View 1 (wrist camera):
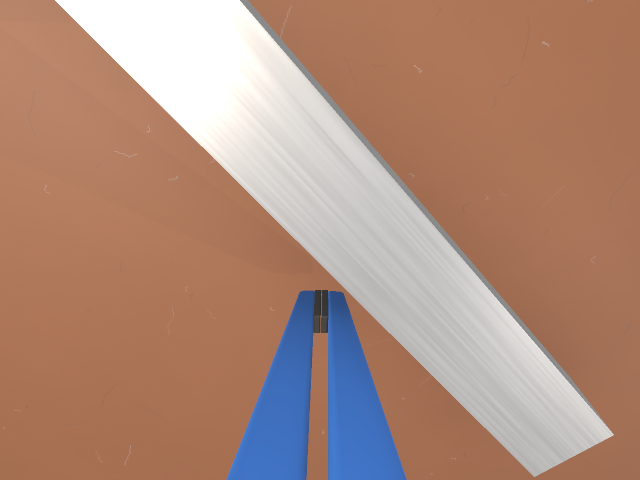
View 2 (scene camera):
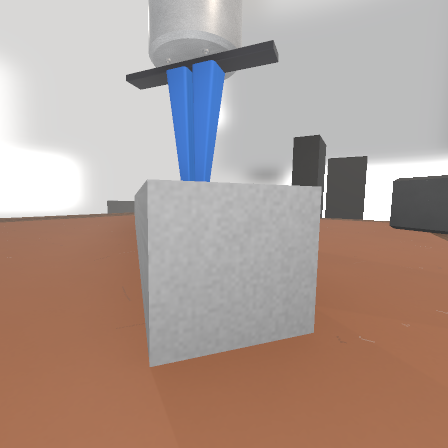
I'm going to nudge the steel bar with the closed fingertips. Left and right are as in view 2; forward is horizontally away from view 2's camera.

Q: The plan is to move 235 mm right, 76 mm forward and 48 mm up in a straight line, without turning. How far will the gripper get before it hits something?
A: All the way
